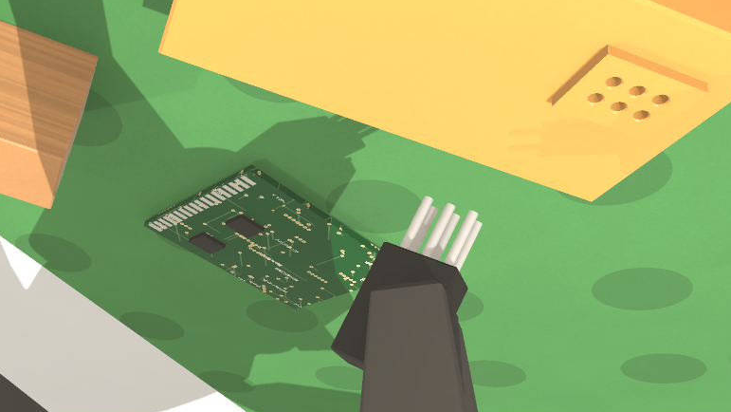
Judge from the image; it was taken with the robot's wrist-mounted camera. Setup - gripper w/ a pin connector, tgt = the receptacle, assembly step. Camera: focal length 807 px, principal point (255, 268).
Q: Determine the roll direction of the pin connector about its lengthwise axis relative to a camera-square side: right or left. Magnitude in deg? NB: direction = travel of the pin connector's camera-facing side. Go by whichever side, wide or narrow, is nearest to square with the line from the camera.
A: left, 21°
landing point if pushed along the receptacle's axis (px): (456, 158)

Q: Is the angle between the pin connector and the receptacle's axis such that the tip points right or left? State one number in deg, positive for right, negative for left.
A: 22

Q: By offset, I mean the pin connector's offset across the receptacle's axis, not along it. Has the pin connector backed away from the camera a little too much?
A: Yes

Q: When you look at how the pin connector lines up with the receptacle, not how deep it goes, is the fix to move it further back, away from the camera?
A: No
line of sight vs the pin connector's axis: 72°
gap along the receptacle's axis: 9.3 mm

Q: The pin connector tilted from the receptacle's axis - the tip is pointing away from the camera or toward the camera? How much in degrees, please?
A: toward, 11°

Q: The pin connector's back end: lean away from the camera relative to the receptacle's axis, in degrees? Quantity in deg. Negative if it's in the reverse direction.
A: 11
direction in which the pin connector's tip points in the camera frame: [0.46, -0.87, 0.14]

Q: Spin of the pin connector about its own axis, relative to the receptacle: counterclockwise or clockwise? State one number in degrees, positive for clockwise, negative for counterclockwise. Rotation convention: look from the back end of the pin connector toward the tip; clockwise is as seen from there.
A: -39

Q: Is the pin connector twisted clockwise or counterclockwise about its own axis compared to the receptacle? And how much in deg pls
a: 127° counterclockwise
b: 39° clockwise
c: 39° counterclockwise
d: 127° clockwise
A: c
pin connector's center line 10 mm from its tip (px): (423, 270)
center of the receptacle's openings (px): (627, 99)
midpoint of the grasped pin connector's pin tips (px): (453, 210)
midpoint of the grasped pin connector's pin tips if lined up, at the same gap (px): (630, 158)
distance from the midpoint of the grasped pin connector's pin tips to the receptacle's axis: 25.0 mm
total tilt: 25°
